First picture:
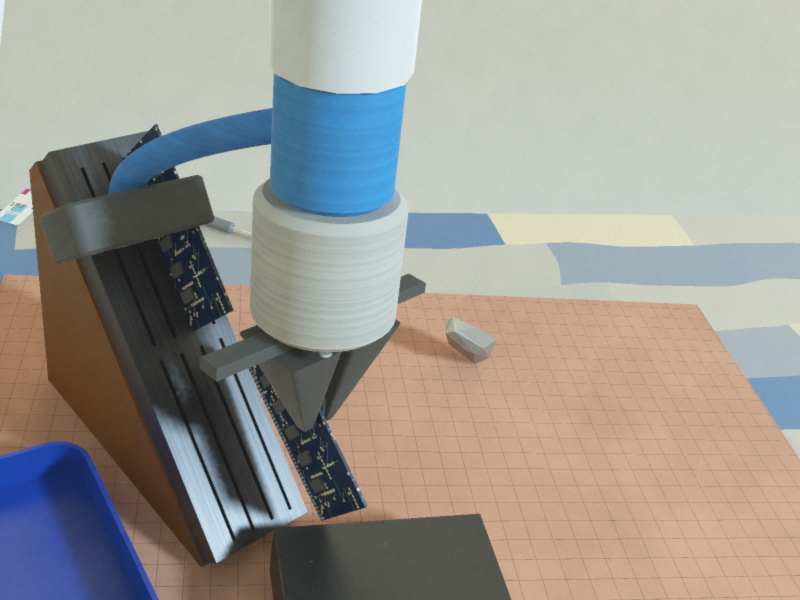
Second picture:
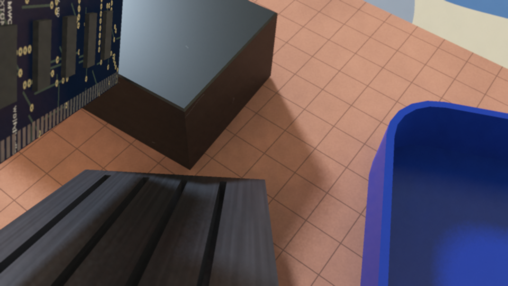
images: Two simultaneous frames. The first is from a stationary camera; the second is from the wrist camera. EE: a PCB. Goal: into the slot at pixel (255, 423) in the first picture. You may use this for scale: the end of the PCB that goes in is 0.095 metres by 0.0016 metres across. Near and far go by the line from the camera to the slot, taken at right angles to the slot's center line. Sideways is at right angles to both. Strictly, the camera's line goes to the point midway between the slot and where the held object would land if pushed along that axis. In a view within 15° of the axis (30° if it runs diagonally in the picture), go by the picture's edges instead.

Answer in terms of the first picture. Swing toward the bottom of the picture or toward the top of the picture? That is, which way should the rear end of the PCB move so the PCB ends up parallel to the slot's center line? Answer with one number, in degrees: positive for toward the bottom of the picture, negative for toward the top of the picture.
+6

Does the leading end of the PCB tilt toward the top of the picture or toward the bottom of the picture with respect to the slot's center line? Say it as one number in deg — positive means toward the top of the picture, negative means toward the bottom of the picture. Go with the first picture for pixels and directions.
-6

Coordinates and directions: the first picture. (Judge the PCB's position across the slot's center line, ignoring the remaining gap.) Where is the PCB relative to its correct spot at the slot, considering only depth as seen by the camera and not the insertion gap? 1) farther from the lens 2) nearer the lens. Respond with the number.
1

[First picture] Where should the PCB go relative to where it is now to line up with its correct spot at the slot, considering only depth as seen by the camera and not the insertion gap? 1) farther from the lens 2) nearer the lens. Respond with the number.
2

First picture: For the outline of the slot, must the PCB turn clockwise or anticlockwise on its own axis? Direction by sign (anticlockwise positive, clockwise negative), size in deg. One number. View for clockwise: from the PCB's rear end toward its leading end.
0

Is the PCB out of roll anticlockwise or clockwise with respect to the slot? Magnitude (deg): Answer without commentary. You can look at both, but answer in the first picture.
0°

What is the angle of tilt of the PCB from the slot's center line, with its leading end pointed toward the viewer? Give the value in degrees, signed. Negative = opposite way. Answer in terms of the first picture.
-6
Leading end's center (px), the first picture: (280, 432)
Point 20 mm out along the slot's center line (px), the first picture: (273, 418)
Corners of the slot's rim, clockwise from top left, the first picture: (220, 342), (223, 341), (290, 505), (287, 506)
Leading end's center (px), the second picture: (56, 123)
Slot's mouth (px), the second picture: (43, 230)
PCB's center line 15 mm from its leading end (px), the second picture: (58, 52)
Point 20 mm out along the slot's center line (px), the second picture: (42, 134)
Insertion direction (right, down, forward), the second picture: [-0.06, 0.98, 0.17]
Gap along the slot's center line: 21 mm
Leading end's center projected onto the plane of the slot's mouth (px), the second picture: (57, 218)
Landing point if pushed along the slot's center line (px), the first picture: (261, 437)
